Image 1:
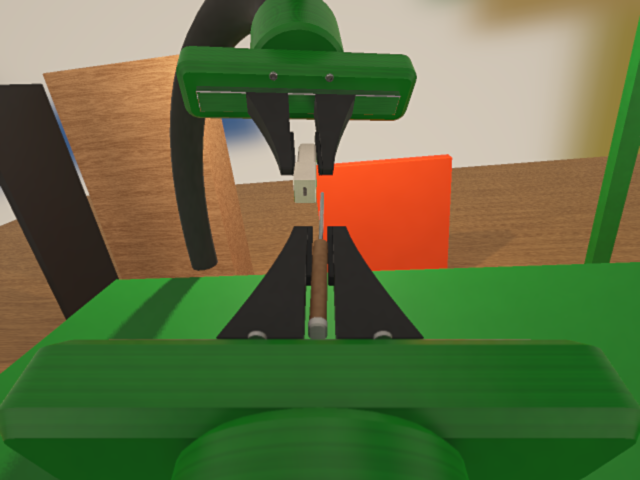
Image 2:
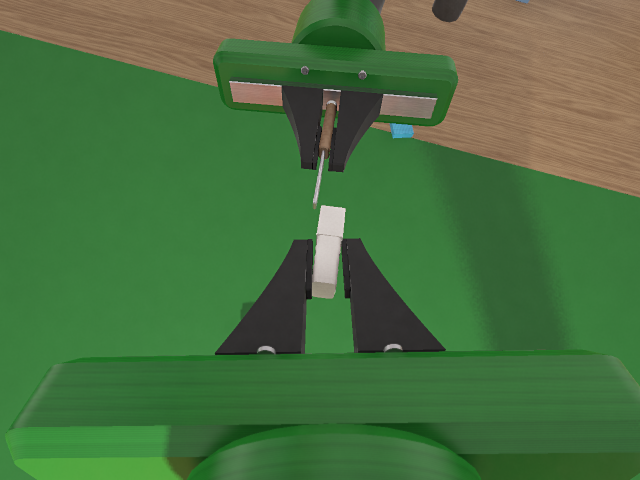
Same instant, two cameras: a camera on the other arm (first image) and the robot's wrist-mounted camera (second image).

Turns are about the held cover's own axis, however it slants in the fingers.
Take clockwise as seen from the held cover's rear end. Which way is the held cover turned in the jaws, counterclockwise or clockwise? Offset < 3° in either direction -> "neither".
Clockwise
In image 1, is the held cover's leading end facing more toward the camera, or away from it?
Toward
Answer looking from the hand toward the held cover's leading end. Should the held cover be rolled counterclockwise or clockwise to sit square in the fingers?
Counterclockwise
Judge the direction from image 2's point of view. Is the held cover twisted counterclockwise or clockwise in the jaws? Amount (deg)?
Clockwise, 5°
